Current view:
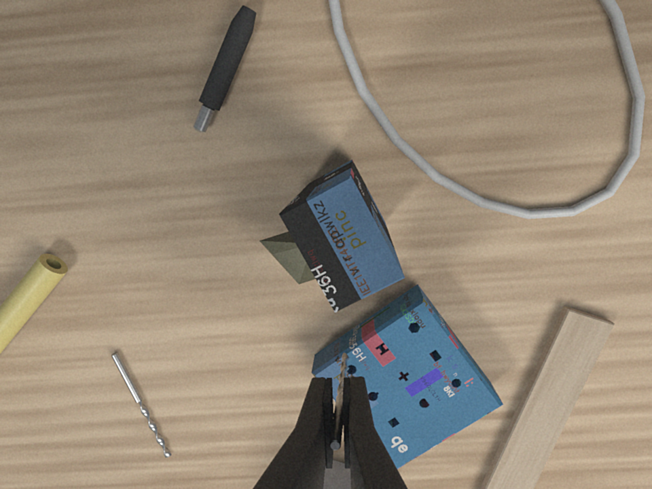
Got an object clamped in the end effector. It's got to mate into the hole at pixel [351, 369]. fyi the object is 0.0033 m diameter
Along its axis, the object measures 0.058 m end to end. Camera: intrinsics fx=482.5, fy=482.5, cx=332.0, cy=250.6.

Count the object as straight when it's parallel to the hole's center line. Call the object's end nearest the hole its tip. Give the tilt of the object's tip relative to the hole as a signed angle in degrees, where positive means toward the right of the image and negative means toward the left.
+2.1°
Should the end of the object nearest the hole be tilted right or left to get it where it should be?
left
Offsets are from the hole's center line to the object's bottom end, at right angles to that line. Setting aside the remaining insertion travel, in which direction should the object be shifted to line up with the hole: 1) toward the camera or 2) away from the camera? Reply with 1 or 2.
2
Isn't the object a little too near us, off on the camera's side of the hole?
Yes
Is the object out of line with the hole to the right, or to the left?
left
